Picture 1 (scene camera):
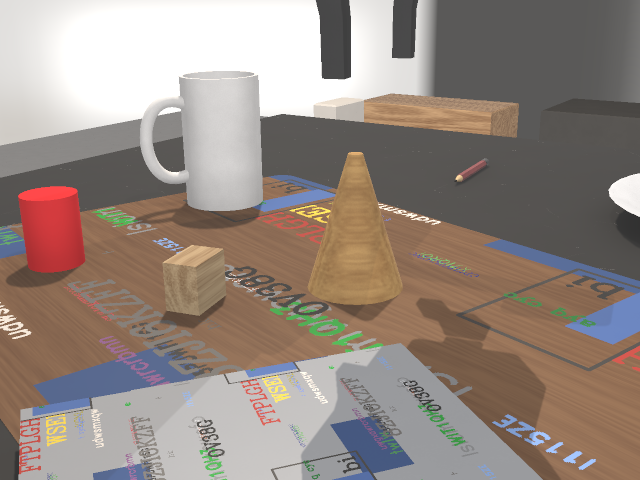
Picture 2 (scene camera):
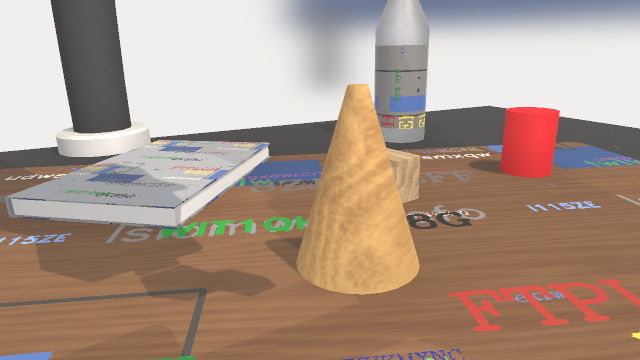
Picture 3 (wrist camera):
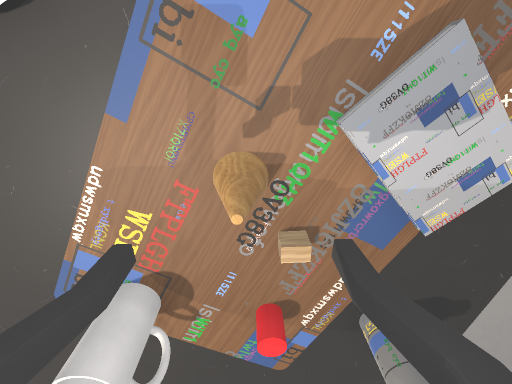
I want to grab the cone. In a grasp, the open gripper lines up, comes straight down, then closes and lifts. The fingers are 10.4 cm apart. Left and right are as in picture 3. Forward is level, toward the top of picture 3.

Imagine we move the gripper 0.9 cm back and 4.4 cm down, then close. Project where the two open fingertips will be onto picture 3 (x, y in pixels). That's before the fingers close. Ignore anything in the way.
(164, 222) and (311, 219)

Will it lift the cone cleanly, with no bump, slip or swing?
No

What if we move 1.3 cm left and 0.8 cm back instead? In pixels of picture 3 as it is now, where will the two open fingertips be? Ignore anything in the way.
(112, 264) and (306, 260)

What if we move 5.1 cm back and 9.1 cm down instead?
(187, 235) and (295, 232)
